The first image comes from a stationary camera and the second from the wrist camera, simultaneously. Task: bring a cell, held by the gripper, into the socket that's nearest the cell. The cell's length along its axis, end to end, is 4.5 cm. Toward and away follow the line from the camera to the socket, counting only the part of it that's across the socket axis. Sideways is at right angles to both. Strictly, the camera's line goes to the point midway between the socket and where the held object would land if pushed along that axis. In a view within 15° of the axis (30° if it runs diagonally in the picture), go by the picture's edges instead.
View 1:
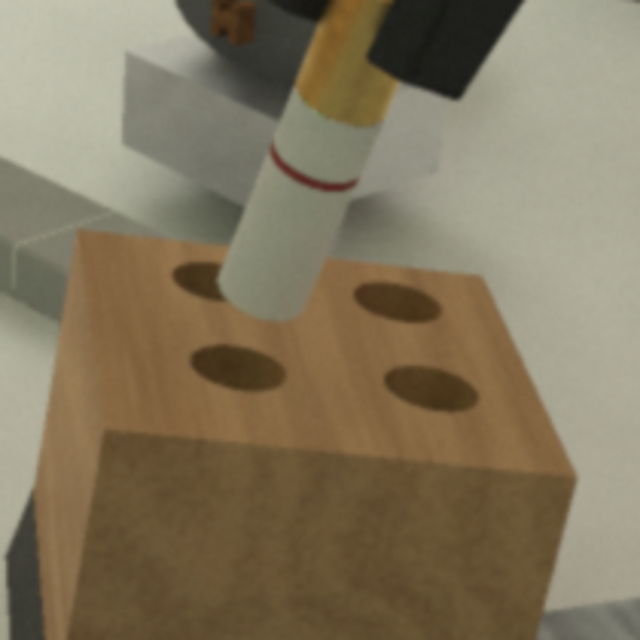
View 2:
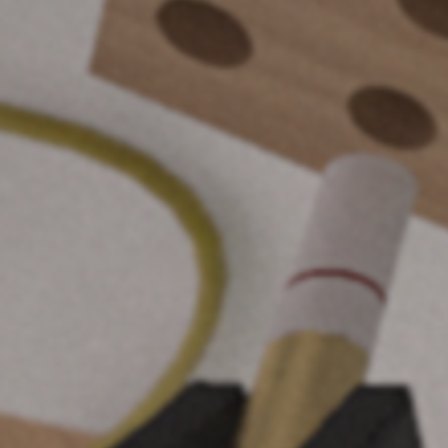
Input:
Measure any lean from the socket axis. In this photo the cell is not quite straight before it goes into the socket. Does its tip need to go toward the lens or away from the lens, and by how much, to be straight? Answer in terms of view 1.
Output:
Toward the lens, 11°

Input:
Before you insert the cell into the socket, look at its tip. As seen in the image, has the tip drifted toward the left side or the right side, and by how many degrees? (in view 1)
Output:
The left side, 9 degrees

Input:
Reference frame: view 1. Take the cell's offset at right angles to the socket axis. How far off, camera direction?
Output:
2.0 mm too close to the camera.

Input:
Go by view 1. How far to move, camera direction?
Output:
2.0 mm away from the camera.
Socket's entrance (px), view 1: (238,367)
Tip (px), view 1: (260,294)
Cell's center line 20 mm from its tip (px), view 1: (317,156)
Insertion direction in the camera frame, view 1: [-0.18, 0.91, 0.37]
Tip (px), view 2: (371,181)
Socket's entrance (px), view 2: (392,119)
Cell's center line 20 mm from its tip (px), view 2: (334,304)
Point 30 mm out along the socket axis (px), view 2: (271,292)
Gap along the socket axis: 10.7 mm
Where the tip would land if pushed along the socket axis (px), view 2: (410,124)
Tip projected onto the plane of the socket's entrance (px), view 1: (244,376)
